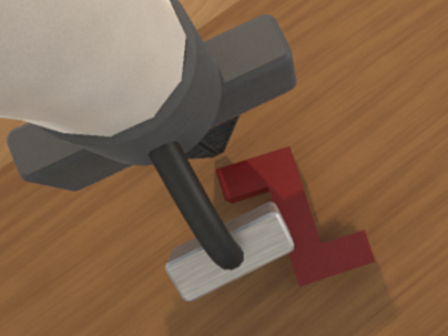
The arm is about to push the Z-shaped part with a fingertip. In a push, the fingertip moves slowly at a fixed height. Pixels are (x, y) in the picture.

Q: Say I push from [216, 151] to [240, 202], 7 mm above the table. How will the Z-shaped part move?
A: It slides, and turns counterclockwise by about 10° (seen from above).
